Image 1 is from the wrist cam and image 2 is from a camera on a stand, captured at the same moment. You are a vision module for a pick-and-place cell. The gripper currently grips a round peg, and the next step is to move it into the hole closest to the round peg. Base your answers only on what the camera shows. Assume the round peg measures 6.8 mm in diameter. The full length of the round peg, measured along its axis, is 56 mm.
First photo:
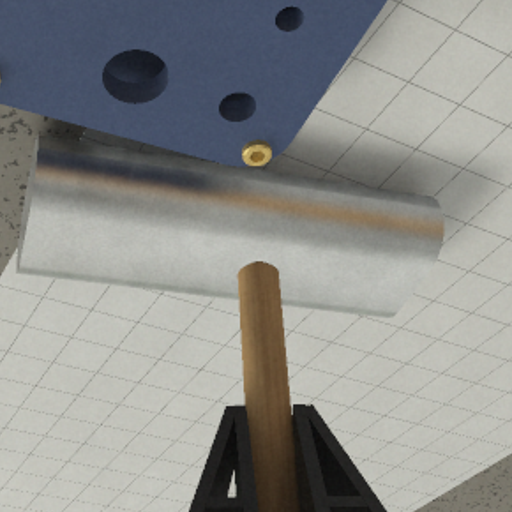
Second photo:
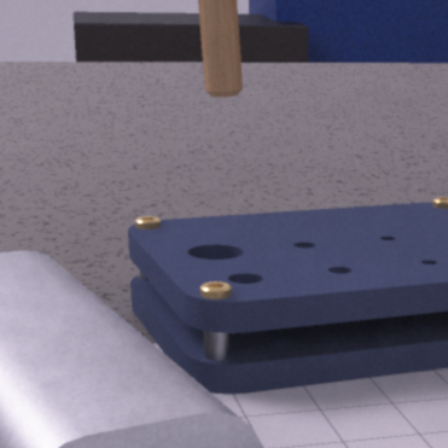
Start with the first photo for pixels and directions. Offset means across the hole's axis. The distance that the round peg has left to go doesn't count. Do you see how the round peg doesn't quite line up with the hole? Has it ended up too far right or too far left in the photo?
It's ended up too far left.
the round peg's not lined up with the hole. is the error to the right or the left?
to the left
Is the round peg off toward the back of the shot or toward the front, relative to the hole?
Toward the back
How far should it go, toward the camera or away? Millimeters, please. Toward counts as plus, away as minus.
+5 mm
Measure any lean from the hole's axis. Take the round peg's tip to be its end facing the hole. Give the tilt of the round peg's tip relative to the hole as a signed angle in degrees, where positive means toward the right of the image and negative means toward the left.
+3°
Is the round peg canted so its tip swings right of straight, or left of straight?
Right
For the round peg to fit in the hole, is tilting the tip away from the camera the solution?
Yes
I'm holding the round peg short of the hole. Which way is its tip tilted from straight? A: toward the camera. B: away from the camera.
A
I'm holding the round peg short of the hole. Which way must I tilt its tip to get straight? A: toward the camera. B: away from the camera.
B
